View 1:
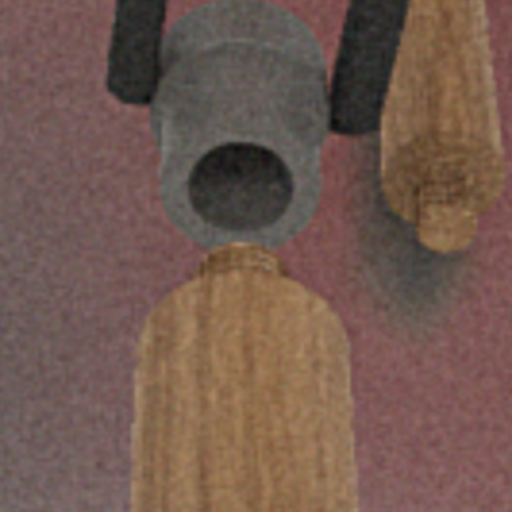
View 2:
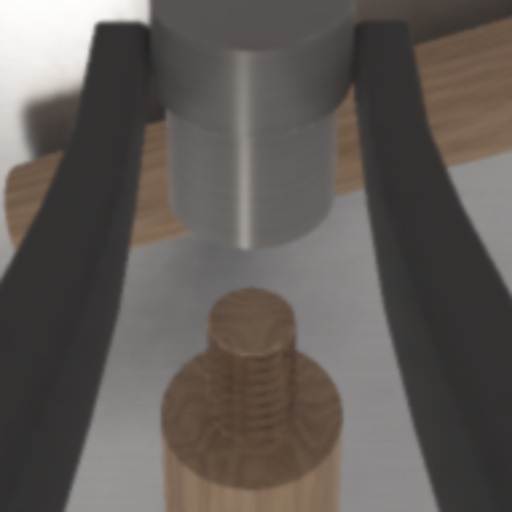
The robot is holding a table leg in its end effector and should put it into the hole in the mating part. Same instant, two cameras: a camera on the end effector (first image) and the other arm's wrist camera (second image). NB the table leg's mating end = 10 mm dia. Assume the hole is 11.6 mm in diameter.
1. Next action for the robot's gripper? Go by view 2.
It's lined up and straight, so push it straight in.
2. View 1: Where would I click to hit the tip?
[241, 279]
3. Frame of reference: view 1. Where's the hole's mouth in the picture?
[240, 188]
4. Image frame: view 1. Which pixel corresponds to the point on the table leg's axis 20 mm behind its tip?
[242, 403]
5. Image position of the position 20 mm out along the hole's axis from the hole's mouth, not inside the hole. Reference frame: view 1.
[241, 297]
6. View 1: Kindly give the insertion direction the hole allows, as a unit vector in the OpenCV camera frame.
[-0.01, -0.66, 0.75]
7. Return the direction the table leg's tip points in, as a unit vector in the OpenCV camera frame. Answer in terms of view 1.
[-0.01, -0.66, 0.75]
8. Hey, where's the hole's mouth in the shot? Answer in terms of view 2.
[251, 190]
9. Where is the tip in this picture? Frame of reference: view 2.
[251, 317]
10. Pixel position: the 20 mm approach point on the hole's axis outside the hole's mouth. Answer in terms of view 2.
[251, 341]
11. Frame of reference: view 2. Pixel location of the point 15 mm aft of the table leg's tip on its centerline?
[251, 424]
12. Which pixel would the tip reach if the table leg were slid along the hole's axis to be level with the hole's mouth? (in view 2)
[251, 190]
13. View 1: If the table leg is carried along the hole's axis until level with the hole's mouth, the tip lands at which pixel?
[240, 188]
